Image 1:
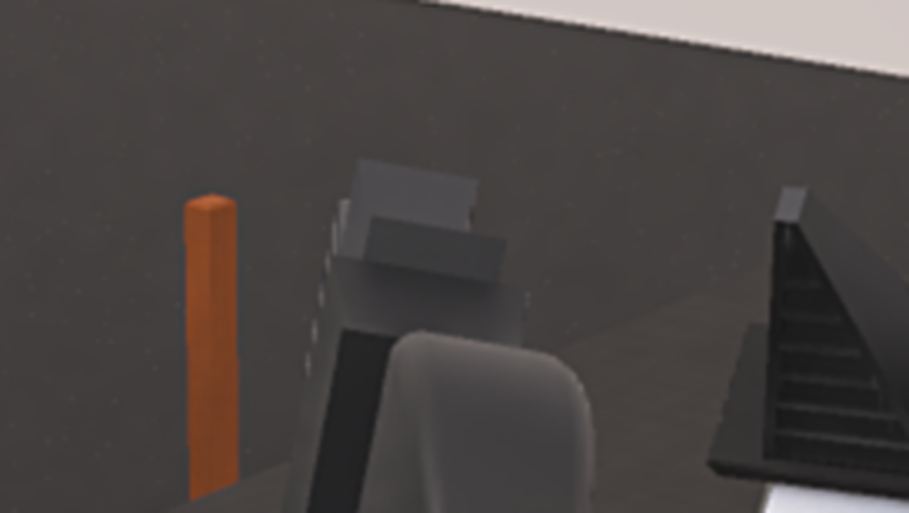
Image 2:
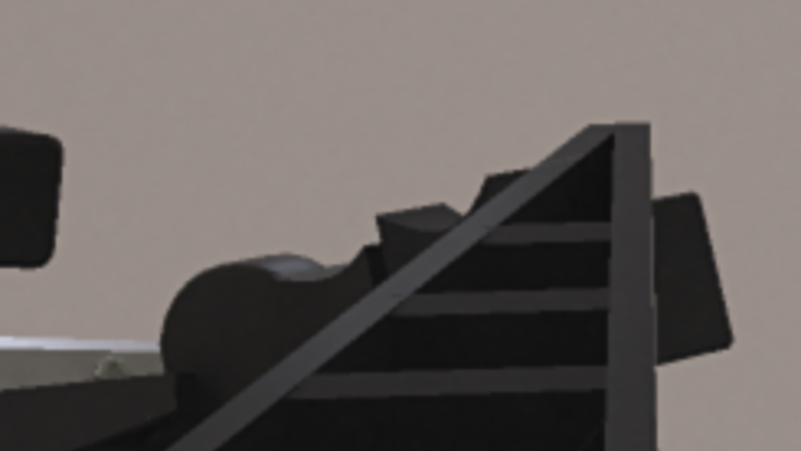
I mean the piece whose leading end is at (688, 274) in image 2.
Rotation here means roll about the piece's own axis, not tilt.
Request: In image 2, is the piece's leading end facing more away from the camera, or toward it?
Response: toward
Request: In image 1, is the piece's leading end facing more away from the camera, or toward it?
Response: away
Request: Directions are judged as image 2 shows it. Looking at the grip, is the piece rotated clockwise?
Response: no
